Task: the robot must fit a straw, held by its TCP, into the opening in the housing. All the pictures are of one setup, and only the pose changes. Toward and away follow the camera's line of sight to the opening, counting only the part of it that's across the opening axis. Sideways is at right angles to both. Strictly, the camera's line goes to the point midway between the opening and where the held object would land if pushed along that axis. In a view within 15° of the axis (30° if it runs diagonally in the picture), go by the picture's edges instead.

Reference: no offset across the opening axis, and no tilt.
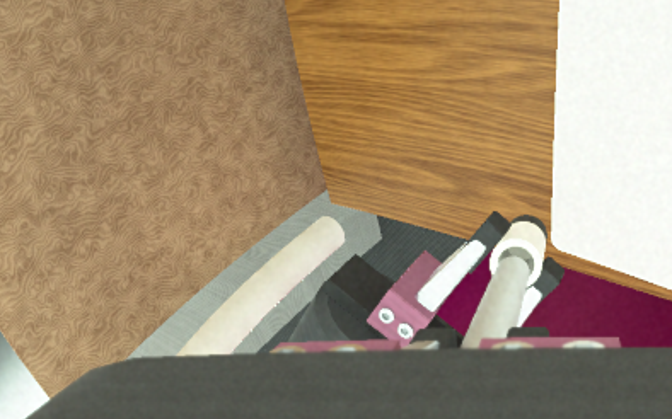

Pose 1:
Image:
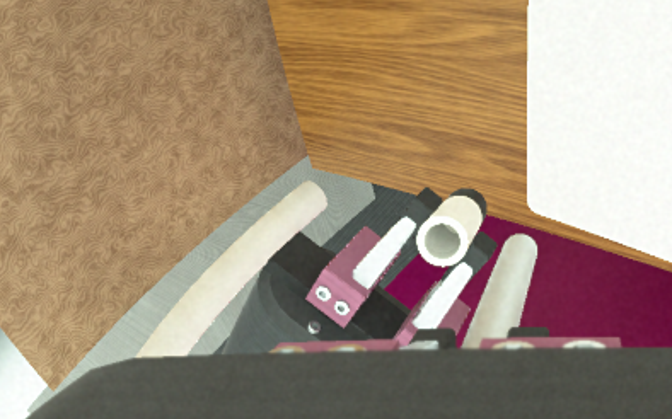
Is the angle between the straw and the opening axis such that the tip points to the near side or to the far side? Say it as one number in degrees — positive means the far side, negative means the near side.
-3
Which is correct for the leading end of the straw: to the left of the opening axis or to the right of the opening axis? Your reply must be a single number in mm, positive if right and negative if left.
21
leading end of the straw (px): x=520, y=250
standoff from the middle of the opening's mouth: 11 mm

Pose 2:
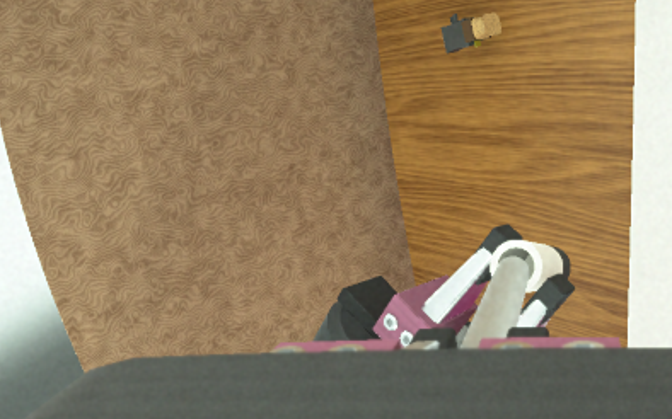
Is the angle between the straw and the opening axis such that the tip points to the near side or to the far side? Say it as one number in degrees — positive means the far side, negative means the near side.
11
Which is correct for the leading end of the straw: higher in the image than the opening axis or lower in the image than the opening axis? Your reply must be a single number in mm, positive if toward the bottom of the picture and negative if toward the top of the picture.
2
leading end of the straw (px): x=512, y=272
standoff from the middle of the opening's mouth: 3 mm

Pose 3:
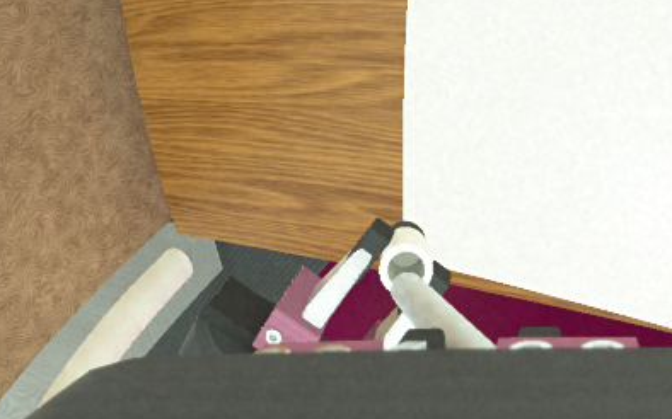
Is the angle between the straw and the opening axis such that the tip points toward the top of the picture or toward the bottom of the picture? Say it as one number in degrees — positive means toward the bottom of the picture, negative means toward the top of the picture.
1
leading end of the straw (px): x=407, y=289
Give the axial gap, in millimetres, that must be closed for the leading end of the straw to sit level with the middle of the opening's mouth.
Unclear from nearly end-on: about 4 to 23 mm. A side view would settle it.

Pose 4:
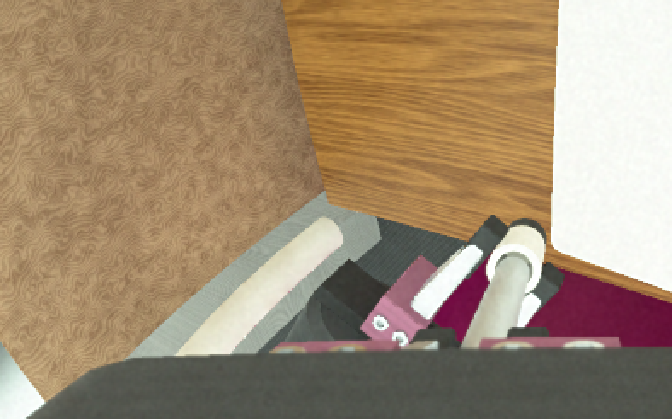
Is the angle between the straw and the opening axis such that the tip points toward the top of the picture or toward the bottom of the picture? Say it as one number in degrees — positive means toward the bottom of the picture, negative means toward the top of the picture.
0
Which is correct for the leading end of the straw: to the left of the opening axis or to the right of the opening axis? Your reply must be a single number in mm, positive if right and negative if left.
0
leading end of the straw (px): x=512, y=273
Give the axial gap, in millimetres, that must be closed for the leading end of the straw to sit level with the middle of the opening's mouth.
Unclear from nearly end-on: about 0 to 19 mm. A side view would settle it.

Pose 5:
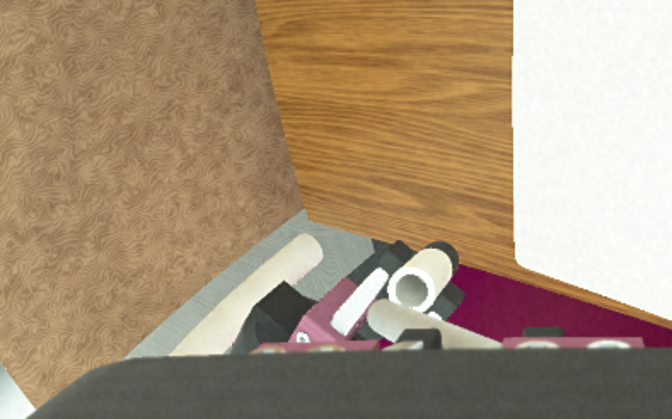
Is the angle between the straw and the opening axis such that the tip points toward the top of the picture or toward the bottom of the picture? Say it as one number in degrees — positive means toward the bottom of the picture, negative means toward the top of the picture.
6
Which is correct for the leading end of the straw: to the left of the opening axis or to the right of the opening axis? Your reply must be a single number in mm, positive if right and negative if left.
-2
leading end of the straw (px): x=383, y=316
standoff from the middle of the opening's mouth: 27 mm

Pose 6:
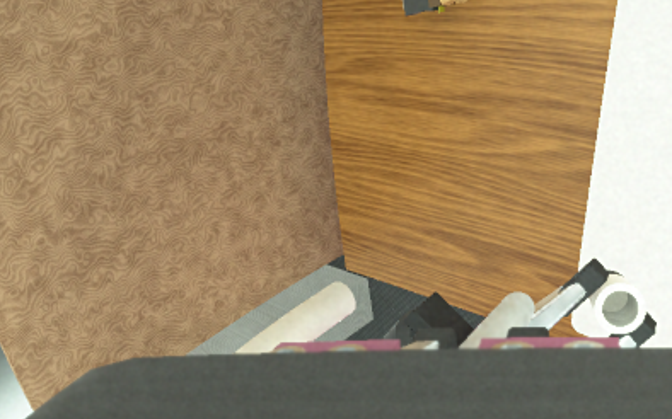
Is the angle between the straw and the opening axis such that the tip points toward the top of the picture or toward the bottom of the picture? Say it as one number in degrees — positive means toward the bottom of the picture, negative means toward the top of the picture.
0
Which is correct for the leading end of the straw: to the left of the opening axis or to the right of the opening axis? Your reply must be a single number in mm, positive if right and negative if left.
-30
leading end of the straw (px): x=517, y=308
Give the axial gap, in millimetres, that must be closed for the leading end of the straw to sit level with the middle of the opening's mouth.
Unclear from nearly end-on: about 5 to 25 mm. A side view would settle it.

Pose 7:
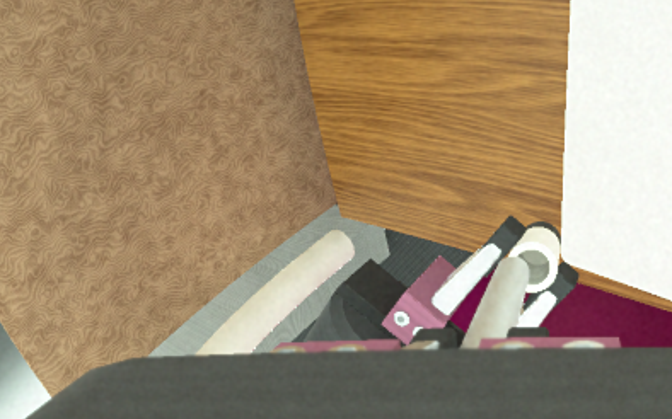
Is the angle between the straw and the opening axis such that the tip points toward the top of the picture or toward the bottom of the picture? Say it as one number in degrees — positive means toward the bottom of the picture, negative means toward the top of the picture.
-2
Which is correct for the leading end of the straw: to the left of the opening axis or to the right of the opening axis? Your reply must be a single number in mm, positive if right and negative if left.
-4
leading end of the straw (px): x=512, y=272
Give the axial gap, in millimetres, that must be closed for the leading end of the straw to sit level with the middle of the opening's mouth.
Unclear from nearly end-on: about 8 to 28 mm. A side view would settle it.
